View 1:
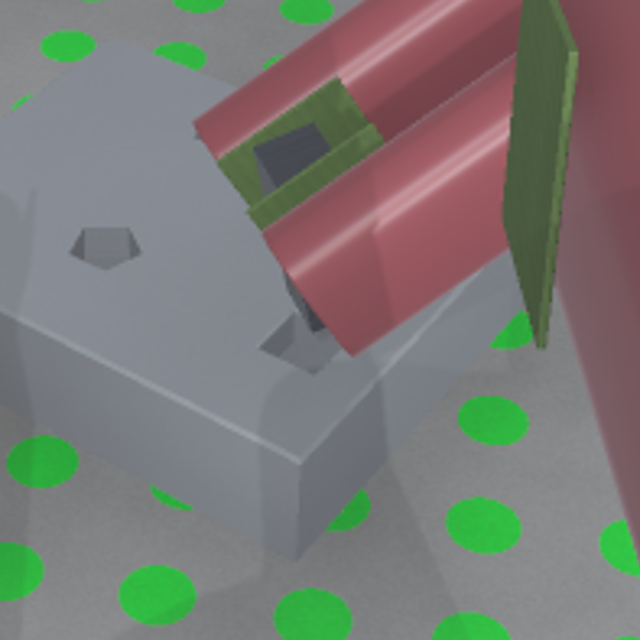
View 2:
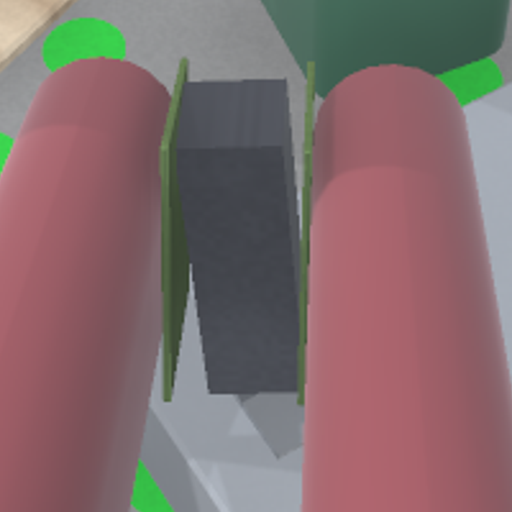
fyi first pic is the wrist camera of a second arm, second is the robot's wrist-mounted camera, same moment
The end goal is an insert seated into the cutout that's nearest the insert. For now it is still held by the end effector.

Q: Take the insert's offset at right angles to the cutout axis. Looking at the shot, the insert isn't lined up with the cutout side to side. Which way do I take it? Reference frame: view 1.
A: Left
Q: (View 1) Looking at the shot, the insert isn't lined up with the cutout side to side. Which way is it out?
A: Right
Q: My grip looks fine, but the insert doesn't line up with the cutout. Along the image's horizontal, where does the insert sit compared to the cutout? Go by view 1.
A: To the right of it.
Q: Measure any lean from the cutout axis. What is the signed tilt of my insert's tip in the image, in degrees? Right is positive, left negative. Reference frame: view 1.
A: 10.3°
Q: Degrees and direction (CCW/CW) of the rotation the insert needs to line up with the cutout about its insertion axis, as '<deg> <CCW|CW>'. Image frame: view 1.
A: 34.3 CCW
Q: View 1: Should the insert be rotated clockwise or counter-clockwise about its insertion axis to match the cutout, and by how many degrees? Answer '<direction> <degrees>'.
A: counter-clockwise 34.3
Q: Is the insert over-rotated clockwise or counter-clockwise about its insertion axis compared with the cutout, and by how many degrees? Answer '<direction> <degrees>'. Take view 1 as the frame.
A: clockwise 34.3
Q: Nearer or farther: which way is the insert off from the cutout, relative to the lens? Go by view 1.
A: Nearer
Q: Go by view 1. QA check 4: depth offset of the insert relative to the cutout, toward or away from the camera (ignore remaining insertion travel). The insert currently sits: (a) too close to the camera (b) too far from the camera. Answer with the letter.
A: a
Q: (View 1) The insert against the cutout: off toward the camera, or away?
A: toward the camera
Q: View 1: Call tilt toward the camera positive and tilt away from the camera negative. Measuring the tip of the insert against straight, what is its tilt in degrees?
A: -10.1°
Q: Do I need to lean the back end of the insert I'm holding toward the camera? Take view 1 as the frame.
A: No.
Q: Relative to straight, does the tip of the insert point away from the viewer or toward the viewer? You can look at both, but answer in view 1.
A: away
